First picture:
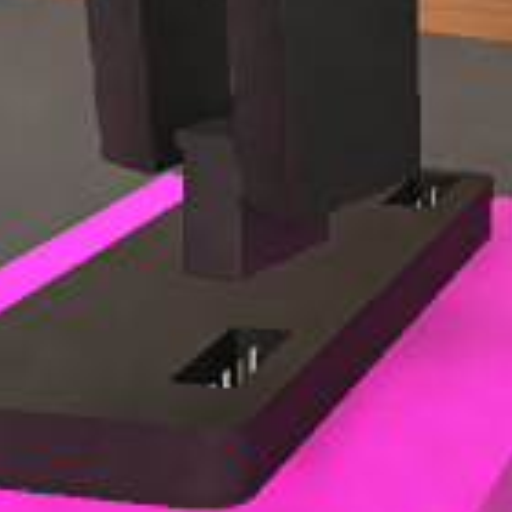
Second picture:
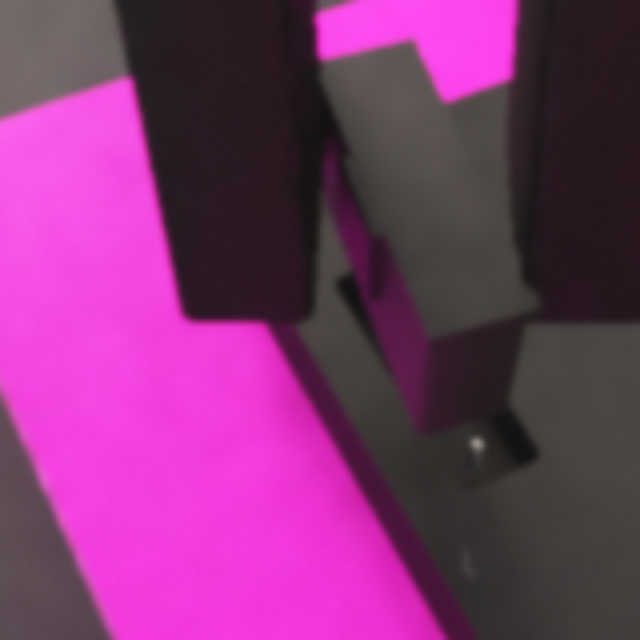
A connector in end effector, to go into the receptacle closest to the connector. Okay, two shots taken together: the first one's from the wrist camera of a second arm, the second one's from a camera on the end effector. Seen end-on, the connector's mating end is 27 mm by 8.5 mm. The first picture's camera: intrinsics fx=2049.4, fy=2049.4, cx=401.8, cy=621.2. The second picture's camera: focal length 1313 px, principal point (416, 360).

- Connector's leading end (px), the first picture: (257, 256)
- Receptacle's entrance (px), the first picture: (233, 355)
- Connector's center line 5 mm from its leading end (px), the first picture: (258, 218)
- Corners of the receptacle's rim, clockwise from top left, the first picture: (166, 381), (233, 326), (295, 331), (234, 388)
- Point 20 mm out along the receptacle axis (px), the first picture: (231, 207)
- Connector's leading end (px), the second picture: (412, 300)
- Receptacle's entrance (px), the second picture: (434, 365)
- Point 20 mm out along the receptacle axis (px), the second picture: (454, 248)
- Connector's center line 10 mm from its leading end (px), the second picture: (417, 236)
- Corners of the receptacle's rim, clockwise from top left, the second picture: (330, 280), (407, 248), (544, 457), (463, 496)
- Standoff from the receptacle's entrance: 13.9 mm
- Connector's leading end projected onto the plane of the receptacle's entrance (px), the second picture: (402, 377)
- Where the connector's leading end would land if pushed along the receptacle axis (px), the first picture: (258, 358)

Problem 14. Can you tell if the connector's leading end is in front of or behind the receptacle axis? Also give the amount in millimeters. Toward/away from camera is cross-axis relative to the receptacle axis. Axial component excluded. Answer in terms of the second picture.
1.9 mm in front

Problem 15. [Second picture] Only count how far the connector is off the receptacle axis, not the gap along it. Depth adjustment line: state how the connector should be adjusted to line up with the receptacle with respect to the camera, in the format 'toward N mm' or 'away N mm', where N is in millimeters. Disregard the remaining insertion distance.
away 1.9 mm

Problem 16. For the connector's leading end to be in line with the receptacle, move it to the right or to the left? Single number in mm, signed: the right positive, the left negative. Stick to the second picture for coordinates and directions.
3.0

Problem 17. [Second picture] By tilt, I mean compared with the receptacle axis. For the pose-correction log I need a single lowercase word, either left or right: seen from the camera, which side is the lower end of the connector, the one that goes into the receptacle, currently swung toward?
right

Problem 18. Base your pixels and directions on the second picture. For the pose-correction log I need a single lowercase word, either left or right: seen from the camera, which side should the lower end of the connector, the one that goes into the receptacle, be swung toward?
left

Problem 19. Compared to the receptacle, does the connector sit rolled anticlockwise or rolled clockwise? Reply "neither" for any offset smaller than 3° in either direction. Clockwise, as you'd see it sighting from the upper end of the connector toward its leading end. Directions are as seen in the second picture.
Clockwise

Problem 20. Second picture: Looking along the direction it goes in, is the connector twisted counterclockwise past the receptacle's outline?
No.

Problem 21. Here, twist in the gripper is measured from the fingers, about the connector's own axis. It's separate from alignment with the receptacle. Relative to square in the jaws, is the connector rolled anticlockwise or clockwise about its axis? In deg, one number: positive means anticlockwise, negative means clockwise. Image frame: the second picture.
20

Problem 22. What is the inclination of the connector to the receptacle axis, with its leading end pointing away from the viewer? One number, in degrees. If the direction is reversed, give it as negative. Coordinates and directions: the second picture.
1
